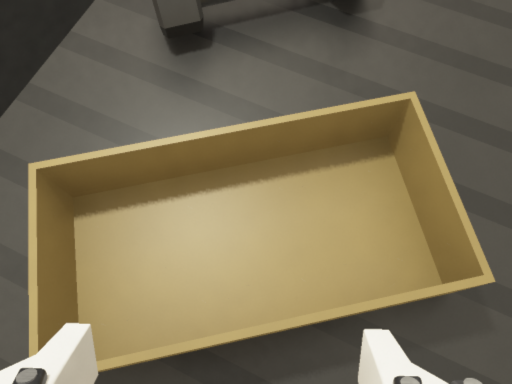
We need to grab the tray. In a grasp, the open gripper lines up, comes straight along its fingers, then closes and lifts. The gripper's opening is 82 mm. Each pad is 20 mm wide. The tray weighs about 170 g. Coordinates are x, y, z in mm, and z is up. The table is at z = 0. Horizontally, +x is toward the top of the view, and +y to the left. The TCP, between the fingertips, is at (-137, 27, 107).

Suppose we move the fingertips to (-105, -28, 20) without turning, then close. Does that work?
No

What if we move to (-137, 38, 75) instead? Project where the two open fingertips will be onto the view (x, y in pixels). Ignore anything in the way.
(98, 348) and (311, 353)

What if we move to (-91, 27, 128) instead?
(90, 187) and (362, 191)

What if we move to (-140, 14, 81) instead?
(156, 359) and (380, 364)
